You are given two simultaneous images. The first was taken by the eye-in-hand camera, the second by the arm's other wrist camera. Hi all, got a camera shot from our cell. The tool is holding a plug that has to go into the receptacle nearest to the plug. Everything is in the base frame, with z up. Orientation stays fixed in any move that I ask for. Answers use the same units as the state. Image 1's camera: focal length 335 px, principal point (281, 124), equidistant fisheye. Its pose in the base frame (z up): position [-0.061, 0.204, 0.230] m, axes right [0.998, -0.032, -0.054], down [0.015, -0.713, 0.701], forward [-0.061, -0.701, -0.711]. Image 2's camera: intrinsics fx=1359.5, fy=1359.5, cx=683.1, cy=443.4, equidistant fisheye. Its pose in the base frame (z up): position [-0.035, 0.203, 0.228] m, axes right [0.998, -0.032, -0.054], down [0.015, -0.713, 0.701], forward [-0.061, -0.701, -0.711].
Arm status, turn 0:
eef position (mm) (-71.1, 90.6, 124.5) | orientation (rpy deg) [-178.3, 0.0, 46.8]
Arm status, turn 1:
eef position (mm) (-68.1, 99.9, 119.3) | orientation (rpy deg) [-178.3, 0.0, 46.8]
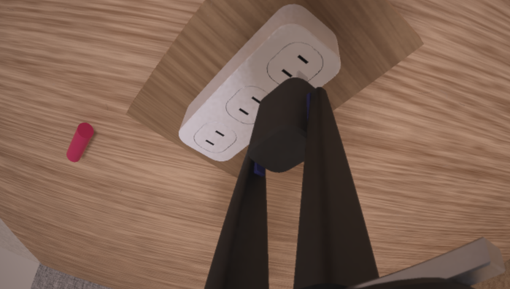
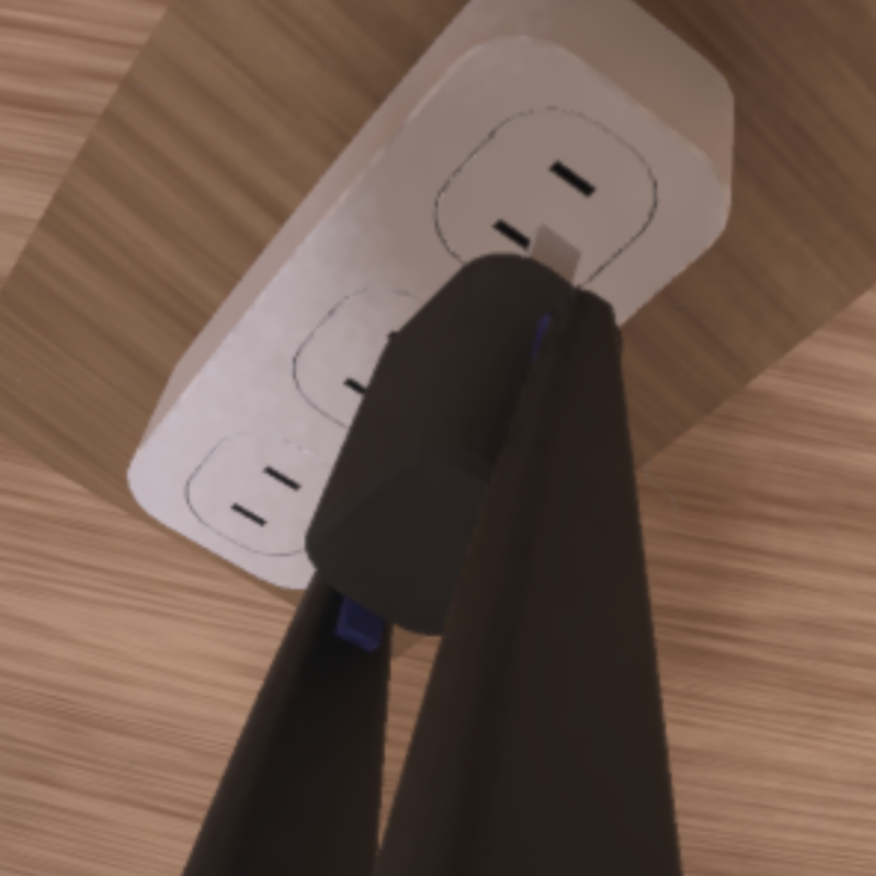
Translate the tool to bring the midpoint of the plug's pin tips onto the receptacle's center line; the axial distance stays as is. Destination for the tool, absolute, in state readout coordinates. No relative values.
(-68.0, 99.9, 119.3)

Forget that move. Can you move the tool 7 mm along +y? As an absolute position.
(-68.1, 106.9, 119.3)

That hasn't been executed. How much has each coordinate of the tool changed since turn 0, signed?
(3.0, 9.3, -5.2)
